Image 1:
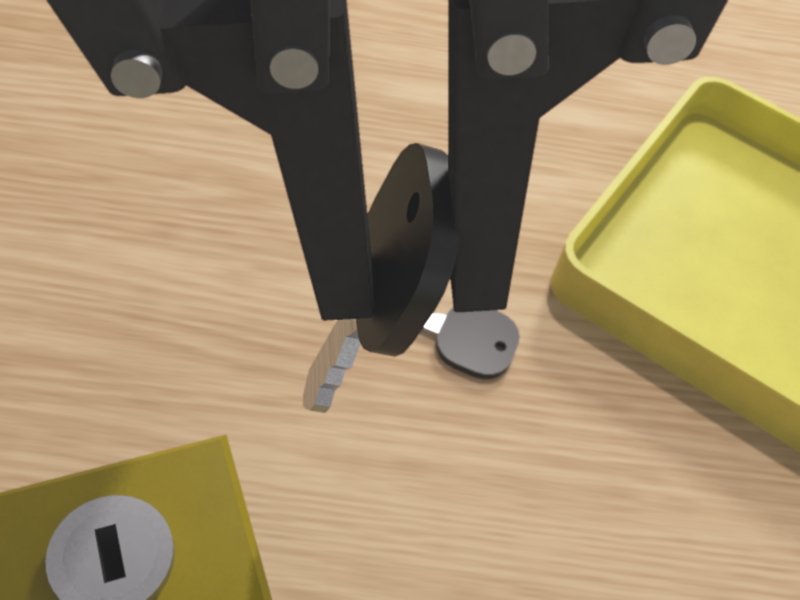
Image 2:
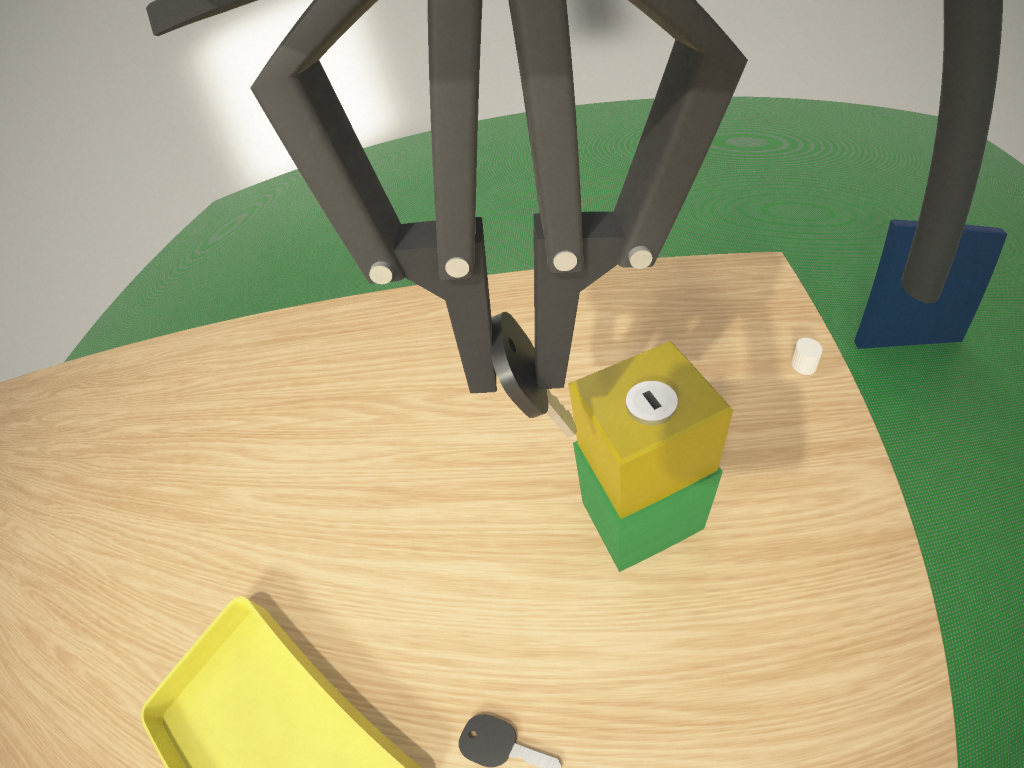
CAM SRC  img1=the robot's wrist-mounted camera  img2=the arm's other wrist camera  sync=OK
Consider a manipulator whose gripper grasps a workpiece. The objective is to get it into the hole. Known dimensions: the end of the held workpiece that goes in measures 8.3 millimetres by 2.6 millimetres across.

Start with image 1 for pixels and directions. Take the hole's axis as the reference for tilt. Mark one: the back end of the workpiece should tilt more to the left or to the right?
left
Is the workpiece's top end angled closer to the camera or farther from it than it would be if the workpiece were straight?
It's angled farther from the camera.
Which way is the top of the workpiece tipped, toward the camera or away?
away
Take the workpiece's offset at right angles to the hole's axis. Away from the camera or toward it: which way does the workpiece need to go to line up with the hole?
toward
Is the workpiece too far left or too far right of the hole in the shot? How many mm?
Right, 33.4 mm
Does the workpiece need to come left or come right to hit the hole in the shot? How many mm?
Left, 33.4 mm
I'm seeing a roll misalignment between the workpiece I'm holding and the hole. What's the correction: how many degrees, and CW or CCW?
16.7° CCW
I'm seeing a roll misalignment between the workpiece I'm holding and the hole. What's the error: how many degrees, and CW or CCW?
16.7° CW
